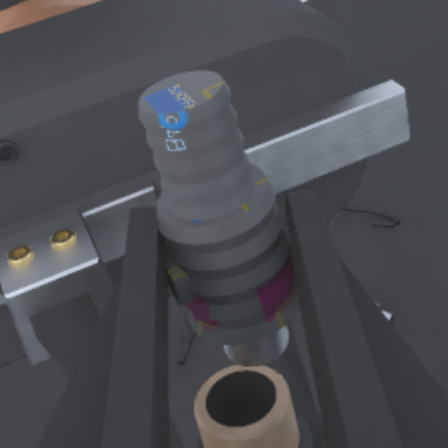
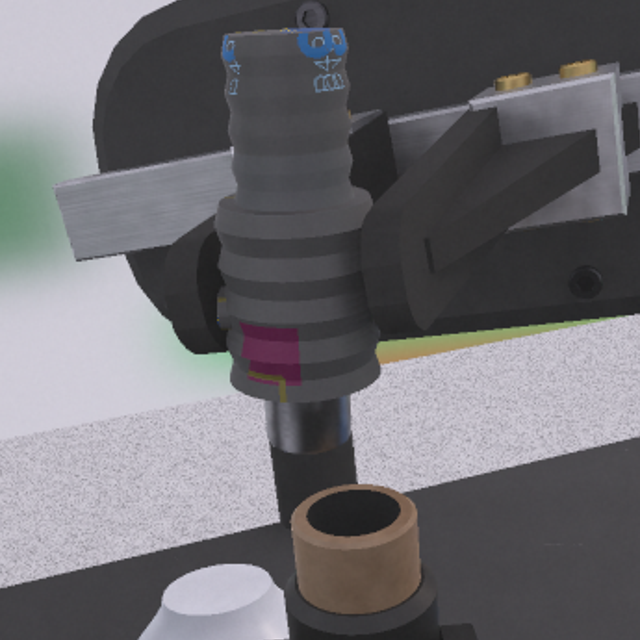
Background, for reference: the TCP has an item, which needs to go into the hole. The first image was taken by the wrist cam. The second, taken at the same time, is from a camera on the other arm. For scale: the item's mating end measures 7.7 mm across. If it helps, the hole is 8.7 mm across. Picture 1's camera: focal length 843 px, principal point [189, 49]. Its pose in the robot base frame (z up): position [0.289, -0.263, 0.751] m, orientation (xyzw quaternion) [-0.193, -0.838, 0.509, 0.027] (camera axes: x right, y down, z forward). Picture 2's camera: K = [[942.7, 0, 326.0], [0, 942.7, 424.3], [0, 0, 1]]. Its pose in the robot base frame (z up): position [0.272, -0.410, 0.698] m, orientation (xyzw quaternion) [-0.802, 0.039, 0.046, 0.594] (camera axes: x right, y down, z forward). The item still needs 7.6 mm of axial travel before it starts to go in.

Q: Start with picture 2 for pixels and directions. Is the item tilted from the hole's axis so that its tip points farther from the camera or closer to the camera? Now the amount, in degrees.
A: farther, 0.9°

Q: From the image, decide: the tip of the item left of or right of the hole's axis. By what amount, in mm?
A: left, 3.3 mm

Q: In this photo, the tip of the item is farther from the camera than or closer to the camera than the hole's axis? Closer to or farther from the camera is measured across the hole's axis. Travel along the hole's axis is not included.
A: farther

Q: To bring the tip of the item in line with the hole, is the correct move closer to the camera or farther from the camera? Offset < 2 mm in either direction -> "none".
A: none

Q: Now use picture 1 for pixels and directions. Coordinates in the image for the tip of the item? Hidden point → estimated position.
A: [257, 343]

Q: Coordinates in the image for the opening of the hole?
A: [240, 397]

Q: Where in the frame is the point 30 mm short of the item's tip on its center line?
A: [190, 123]

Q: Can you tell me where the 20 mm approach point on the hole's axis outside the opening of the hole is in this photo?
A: [205, 264]

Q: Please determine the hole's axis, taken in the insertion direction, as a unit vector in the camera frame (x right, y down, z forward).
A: [0.22, 0.90, 0.38]

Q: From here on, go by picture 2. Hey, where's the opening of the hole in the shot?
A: [353, 512]

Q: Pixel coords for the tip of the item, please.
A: [309, 435]

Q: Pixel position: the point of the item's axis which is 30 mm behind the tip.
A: [286, 84]

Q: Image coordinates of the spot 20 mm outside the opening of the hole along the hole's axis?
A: [334, 304]

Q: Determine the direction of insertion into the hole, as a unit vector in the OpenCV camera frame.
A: [0.09, 0.91, 0.41]

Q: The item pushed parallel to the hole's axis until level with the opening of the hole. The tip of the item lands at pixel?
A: [317, 509]

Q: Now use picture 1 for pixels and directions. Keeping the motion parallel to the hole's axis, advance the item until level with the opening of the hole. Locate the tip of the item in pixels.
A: [269, 392]
